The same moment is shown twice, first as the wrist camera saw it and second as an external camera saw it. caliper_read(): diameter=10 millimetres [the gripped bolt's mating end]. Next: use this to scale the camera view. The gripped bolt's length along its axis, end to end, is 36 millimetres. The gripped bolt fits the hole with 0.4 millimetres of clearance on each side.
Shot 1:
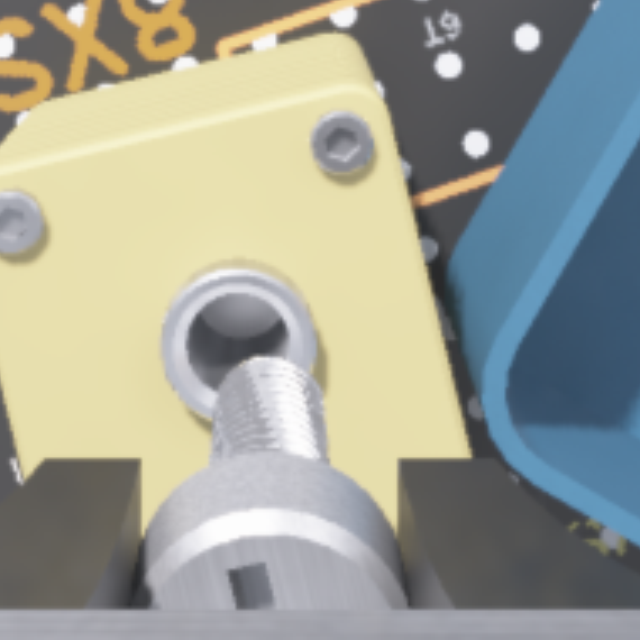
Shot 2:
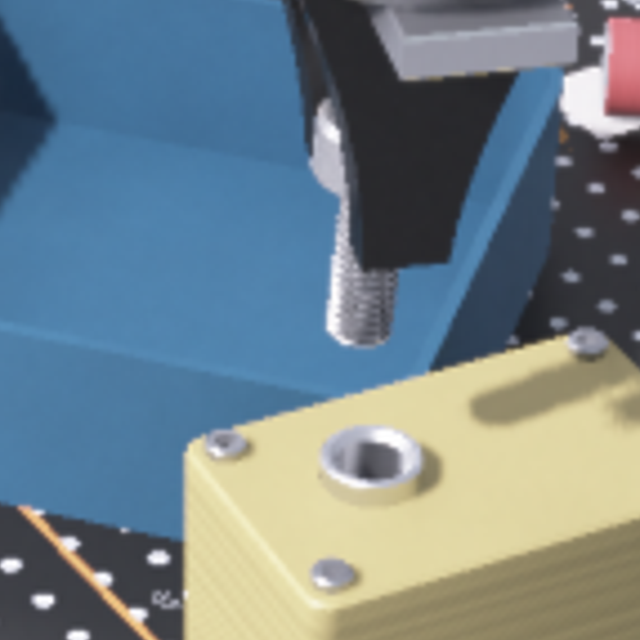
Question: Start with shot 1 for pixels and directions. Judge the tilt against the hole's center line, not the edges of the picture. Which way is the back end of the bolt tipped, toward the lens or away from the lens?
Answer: Away from the lens
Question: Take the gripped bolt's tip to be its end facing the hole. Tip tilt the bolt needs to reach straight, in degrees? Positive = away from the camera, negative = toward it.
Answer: +4°
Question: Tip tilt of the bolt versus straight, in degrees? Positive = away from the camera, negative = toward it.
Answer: -4°
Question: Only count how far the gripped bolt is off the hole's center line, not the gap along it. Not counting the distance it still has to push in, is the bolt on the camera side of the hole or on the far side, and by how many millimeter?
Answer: On the camera side, 2.1 mm.
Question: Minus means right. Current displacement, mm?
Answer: -3.1 mm
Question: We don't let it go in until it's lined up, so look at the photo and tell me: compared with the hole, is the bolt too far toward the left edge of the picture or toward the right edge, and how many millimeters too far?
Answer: Toward the right edge, 3.1 mm
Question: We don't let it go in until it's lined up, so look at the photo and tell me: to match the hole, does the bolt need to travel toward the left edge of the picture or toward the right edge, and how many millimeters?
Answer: Toward the left edge, 3.1 mm
